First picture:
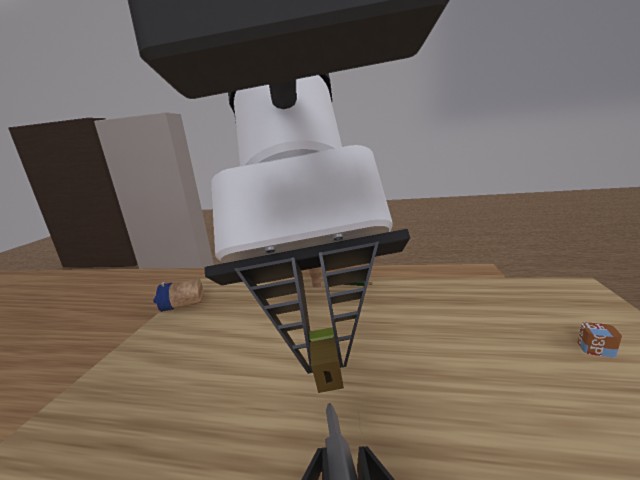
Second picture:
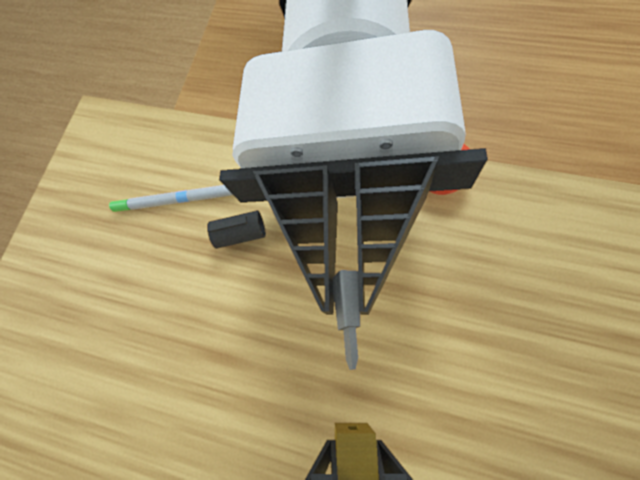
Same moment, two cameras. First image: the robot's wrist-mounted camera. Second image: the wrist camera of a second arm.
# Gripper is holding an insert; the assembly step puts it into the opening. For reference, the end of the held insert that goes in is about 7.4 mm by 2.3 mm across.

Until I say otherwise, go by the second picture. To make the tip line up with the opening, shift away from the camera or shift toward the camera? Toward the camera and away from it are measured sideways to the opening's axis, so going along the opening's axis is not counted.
Away

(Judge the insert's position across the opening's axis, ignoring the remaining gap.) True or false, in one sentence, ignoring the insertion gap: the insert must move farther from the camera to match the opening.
True, it must move farther from the camera.

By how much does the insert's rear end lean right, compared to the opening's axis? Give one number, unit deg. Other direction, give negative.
-3

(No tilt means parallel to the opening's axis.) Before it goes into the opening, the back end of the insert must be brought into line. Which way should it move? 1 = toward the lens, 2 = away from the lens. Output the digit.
1

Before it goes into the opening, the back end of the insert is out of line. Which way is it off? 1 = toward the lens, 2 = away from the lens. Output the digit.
2

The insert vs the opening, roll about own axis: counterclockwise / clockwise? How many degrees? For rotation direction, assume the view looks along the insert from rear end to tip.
Counterclockwise, 15°

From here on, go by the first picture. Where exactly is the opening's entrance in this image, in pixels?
(328, 377)

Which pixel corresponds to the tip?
(330, 405)

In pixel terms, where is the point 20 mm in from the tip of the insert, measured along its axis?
(340, 460)

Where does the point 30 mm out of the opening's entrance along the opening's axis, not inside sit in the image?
(335, 444)

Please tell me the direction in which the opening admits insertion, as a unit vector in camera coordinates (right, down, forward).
[-0.07, -0.42, 0.90]

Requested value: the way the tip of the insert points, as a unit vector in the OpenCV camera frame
[-0.13, -0.47, 0.87]

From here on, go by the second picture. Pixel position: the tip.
(352, 369)

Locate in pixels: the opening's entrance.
(353, 427)

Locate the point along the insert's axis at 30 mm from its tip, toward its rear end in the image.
(345, 285)

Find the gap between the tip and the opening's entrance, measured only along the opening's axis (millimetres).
18 mm

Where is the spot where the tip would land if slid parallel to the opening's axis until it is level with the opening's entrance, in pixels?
(354, 431)

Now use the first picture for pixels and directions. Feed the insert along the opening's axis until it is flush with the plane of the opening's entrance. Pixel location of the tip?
(326, 368)

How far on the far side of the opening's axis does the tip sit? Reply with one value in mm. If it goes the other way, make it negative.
-6
